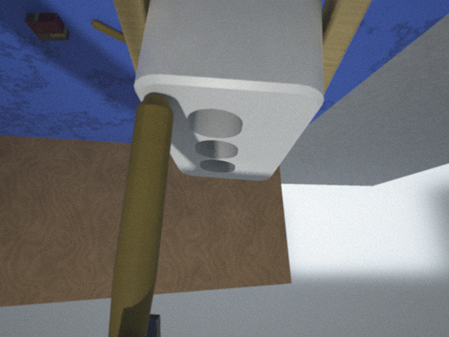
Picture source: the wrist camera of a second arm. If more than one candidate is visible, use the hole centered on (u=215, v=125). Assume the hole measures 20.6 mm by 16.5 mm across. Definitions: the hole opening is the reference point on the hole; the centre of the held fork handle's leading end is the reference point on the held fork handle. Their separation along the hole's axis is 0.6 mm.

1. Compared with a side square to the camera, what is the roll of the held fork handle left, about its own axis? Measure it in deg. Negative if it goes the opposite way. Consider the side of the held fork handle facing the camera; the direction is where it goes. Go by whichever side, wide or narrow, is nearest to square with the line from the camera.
-2

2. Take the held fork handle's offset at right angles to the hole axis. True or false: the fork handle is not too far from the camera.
True

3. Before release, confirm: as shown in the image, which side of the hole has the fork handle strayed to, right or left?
Left

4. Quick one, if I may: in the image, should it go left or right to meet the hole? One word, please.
right

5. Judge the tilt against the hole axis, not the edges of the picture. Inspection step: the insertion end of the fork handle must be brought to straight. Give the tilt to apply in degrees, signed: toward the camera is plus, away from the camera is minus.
-3°

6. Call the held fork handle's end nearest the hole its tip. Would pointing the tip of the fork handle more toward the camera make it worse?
Yes

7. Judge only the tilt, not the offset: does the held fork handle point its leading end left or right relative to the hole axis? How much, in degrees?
left, 2°

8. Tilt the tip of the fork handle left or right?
Right

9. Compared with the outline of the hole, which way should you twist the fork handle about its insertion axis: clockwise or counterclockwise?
Twist it counterclockwise.
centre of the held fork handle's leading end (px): (156,101)
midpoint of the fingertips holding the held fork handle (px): (138,327)
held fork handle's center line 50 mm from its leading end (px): (130,312)
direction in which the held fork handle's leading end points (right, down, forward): [0.06, -0.97, 0.22]
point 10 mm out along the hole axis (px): (212,156)
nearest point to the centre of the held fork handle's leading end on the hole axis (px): (215,127)
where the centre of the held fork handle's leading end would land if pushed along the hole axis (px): (156,99)
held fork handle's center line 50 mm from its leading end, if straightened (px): (121,315)
